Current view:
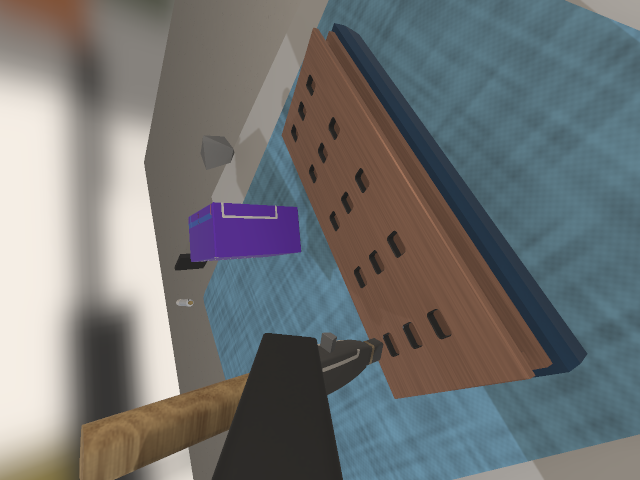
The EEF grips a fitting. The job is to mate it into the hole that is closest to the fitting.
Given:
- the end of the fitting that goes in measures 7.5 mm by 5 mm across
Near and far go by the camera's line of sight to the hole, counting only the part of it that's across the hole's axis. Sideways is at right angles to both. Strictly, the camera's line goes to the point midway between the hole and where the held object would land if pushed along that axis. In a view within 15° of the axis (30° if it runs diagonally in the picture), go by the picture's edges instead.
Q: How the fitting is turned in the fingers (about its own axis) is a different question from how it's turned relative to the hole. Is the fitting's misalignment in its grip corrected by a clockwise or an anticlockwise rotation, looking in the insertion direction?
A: Clockwise
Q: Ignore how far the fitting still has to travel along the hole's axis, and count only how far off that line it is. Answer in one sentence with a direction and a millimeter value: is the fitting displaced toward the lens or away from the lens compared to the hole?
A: It is displaced 1.9 mm toward the lens.
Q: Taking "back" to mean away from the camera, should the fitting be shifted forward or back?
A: back
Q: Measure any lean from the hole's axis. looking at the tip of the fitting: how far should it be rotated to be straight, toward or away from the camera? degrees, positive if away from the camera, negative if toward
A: -17°
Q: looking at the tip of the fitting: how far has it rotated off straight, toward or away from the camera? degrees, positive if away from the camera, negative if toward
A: +17°
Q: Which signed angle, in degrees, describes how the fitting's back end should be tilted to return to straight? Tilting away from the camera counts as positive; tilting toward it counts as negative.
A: +17°
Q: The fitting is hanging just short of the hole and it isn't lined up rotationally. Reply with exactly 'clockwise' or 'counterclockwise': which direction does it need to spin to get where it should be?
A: counterclockwise
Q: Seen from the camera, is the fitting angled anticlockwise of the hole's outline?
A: No
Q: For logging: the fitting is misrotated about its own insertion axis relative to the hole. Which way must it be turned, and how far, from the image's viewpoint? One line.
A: counterclockwise 44 degrees
